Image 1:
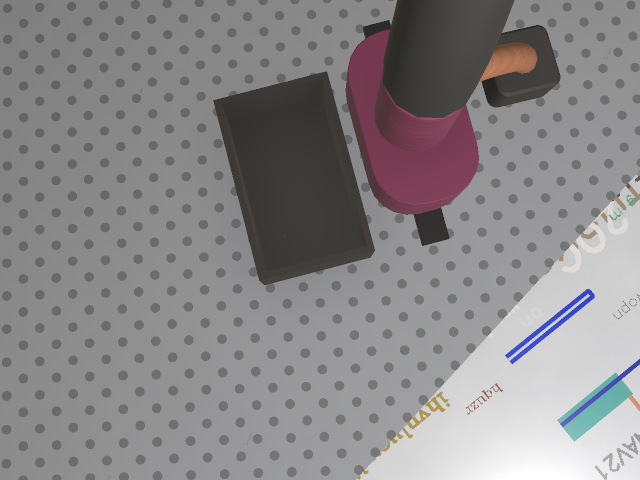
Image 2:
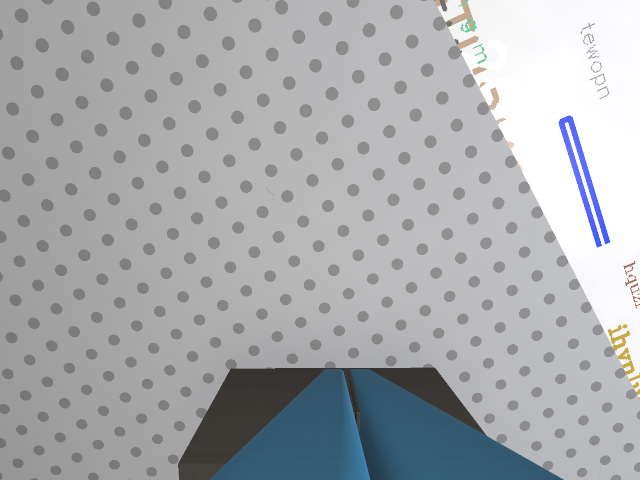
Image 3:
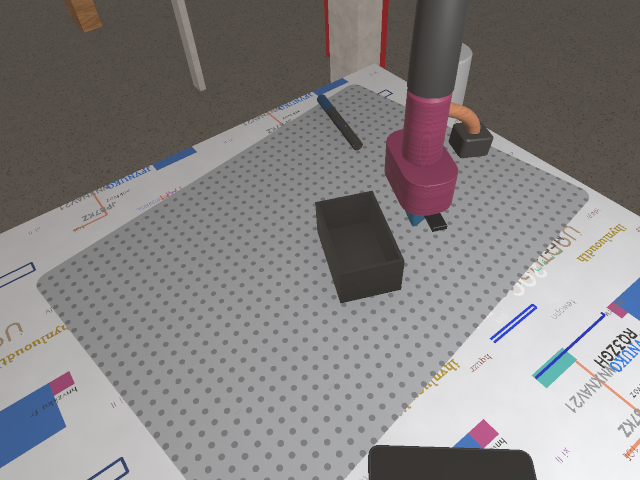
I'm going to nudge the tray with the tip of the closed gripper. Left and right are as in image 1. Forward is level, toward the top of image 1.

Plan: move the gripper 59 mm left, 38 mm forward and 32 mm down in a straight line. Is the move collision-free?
No
